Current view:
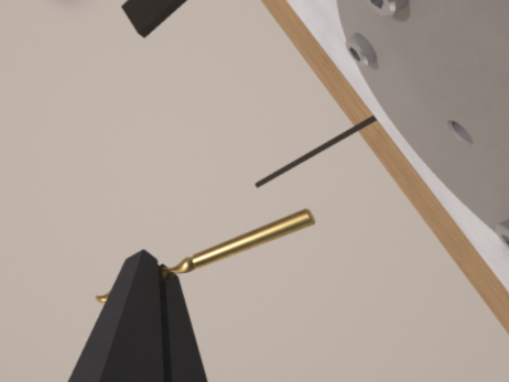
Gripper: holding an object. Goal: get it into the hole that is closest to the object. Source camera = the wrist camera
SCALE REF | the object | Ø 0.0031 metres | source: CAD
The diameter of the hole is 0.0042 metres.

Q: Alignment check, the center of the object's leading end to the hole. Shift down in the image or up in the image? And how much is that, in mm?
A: Up, 1.2 mm

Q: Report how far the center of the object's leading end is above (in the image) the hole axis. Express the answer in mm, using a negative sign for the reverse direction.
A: -1.2

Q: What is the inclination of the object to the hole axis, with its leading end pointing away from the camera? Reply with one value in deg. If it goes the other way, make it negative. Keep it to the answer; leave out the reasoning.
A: -6

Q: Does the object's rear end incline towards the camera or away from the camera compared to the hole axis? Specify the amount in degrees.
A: Away, 6 deg
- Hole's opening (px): [459, 133]
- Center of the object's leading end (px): [311, 215]
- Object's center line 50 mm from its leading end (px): [118, 292]
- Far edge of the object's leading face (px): [313, 214]
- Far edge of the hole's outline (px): [455, 135]
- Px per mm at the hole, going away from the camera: 2.6

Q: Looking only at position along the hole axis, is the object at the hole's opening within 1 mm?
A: No
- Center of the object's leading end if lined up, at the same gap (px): [308, 209]
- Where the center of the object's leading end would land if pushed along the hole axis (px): [466, 138]
